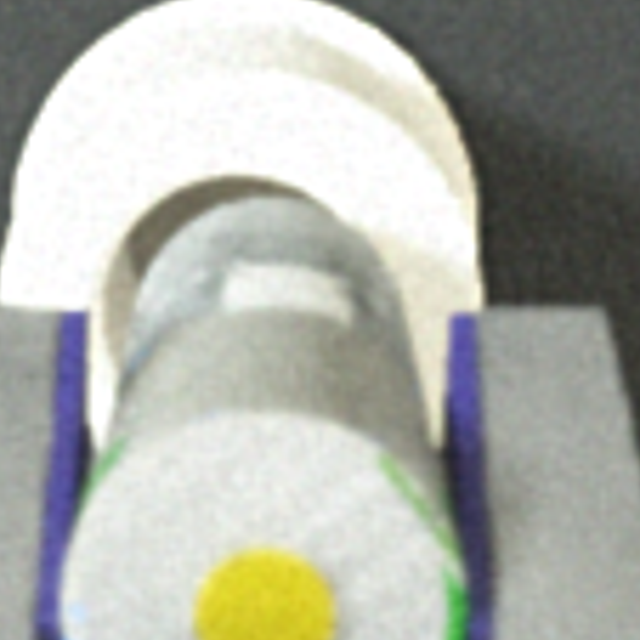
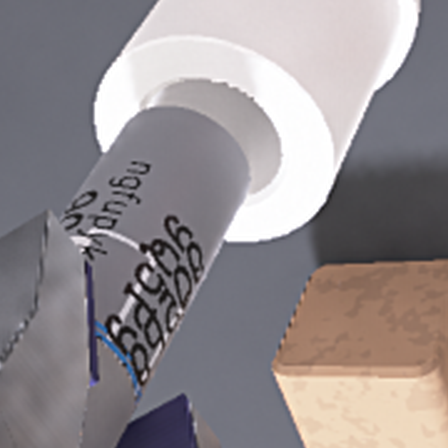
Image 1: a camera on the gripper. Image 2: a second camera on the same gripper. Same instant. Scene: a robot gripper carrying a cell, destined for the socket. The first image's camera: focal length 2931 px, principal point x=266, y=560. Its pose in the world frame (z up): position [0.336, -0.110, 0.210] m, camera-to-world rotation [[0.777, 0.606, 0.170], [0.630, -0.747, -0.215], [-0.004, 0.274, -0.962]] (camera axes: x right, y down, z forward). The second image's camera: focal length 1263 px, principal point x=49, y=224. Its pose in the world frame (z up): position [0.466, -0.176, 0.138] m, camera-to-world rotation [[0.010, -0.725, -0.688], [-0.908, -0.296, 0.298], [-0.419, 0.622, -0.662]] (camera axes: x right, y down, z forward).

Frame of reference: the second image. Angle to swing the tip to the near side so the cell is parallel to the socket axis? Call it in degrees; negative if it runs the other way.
0
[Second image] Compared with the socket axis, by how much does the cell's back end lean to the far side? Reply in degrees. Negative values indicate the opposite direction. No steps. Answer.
0
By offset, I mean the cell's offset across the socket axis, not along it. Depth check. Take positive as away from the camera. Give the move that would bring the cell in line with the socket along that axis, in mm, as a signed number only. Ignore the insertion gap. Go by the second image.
+1
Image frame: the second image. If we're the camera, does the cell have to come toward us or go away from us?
away from us
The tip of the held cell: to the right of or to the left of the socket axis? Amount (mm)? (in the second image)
left, 2 mm
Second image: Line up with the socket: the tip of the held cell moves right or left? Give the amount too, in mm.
right, 2 mm
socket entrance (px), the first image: x=240, y=315
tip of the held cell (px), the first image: x=270, y=333
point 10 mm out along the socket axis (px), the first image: x=239, y=345
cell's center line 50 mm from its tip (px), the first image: x=266, y=526
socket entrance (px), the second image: x=209, y=145
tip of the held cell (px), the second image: x=183, y=162
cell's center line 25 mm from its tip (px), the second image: x=106, y=291
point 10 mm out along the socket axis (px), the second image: x=183, y=191
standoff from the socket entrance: 7 mm
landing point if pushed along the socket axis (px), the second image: x=200, y=133
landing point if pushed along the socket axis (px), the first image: x=271, y=314
